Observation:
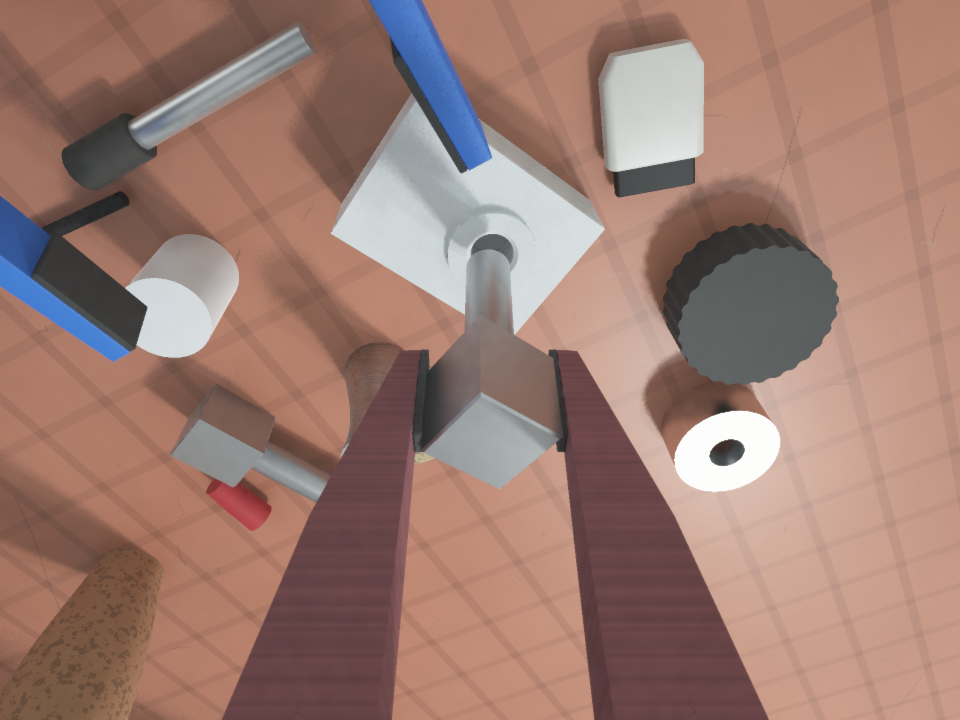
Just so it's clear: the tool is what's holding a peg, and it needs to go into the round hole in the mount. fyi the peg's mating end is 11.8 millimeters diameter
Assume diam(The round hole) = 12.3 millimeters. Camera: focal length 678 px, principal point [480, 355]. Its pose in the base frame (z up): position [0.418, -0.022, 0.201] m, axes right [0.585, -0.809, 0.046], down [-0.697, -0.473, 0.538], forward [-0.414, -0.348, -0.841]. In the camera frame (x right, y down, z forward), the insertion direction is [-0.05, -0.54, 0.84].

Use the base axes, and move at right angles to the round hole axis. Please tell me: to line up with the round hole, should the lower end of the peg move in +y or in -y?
-y
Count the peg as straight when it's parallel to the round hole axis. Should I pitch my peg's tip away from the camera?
Yes.
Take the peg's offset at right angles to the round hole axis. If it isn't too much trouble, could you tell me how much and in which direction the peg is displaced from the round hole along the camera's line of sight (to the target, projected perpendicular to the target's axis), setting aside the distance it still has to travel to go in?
0.9 mm toward the camera
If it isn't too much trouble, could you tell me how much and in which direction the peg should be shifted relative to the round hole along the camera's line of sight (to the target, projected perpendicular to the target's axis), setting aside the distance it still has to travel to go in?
0.9 mm away from the camera
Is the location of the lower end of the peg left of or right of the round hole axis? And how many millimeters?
1.7 mm left
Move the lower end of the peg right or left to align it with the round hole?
Right
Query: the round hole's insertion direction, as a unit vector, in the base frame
[0.00, 0.00, -1.00]
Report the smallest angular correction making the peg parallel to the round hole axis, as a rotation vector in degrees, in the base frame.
[-2, 8, 0]
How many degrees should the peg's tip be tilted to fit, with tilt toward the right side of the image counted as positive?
-3.6°
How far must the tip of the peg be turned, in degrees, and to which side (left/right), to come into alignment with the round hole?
3.6 degrees, left
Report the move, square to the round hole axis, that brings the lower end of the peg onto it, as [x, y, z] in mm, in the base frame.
[0.5, -1.8, 0.0]
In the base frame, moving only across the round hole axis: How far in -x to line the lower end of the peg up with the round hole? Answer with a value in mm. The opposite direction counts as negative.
-0.5
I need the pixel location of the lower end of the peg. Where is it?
[488, 268]
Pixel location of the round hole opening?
[492, 255]
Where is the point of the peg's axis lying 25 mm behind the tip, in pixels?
[489, 325]
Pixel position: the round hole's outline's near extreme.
[489, 235]
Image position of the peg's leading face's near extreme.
[485, 249]
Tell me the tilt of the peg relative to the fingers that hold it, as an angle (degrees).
0.0
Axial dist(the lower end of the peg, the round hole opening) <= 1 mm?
No
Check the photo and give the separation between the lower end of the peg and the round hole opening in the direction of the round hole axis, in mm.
9.6
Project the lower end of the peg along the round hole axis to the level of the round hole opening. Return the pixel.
[486, 253]
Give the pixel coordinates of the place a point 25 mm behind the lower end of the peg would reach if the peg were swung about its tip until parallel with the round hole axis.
[494, 313]
